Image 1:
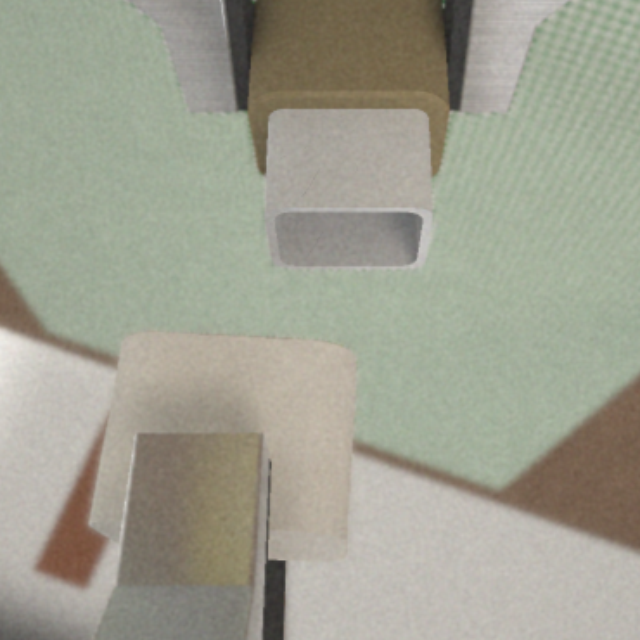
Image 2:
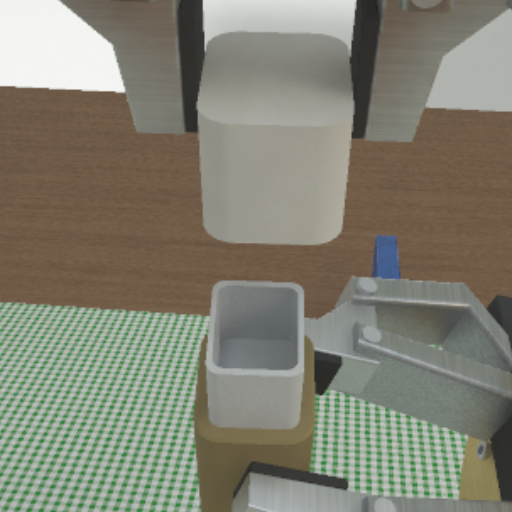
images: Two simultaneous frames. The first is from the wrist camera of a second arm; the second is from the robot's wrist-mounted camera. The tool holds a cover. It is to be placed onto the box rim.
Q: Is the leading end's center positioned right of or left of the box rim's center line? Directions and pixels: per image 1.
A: left

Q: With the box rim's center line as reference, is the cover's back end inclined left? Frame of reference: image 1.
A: yes

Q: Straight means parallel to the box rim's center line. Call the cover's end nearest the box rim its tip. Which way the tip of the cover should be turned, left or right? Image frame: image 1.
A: It should be turned to the left.

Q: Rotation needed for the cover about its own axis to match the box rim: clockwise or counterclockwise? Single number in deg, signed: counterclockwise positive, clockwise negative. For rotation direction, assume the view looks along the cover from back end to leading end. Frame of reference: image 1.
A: 0

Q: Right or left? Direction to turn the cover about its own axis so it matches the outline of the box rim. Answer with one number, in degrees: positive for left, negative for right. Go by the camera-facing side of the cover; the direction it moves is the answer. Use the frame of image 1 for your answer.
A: 0

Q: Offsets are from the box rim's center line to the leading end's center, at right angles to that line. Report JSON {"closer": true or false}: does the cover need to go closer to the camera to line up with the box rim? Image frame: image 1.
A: {"closer": false}

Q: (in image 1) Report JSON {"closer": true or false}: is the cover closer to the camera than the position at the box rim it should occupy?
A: {"closer": true}

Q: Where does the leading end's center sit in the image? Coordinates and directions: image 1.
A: (245, 368)

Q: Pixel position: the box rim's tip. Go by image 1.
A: (348, 240)

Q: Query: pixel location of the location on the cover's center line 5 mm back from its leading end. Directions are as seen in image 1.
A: (241, 407)

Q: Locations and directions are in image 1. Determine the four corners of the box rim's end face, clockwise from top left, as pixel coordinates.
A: (261, 207), (435, 207), (424, 269), (272, 269)

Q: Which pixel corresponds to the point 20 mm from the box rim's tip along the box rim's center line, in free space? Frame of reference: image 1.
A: (348, 378)

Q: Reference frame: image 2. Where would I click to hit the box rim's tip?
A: (256, 326)

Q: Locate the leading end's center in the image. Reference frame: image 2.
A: (273, 192)

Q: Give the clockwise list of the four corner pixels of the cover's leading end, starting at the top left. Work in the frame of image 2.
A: (213, 145), (337, 148), (343, 247), (200, 243)

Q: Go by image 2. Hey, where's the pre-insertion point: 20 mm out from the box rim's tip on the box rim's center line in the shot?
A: (258, 241)

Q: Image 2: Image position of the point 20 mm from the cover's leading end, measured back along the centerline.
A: (276, 83)

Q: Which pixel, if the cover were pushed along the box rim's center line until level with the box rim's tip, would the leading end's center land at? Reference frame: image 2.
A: (271, 275)

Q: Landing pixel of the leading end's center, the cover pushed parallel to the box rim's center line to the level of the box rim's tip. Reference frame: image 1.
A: (253, 232)
